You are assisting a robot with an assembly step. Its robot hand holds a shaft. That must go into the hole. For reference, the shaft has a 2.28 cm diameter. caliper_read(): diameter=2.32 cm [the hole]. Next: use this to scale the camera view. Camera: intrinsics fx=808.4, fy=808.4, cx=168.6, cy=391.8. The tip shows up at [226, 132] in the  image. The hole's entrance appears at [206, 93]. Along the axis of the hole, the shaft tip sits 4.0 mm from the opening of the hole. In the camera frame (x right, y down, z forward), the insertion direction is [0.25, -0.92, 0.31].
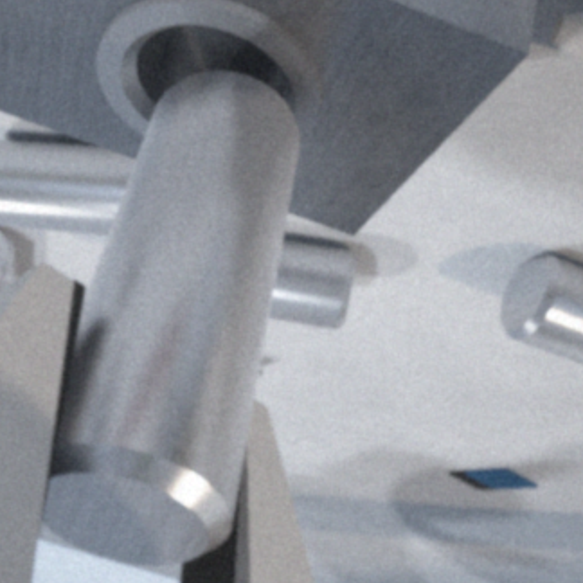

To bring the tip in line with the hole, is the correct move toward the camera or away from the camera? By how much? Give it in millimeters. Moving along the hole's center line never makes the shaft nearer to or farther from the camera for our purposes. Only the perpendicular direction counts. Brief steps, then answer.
Tip at [226, 132], hole at [206, 93]
Gap along the axis ≈ 4.0 mm
Pushed straight in, it lands at [232, 111]
Its miss has a component of 9.7 px away from the camera
Scale that way ≈ 4.26 px/mm
Offset = 9.7 / 4.26 = 2.3 mm
Answer: 2.3 mm toward

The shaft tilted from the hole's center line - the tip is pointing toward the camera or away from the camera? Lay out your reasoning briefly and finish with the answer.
If it were straight, the shaft would be seen about 54° from end-on
It's seen about 36° from end-on
Its back end leans 54 - 36 = 18° toward the camera, so its tip points away from the camera
Answer: Away

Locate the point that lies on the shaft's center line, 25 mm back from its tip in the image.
[196, 241]

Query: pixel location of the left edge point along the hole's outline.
[132, 71]

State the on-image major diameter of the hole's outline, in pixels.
153

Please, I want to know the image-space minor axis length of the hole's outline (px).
101

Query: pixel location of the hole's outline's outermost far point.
[195, 138]

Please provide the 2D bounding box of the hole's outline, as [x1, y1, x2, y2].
[132, 35, 281, 142]

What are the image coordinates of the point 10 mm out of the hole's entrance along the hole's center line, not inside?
[190, 147]

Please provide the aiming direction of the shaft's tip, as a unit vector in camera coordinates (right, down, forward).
[0.20, -0.78, 0.59]

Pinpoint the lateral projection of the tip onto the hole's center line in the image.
[200, 114]

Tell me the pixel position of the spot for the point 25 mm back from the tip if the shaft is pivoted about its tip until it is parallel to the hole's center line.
[187, 274]
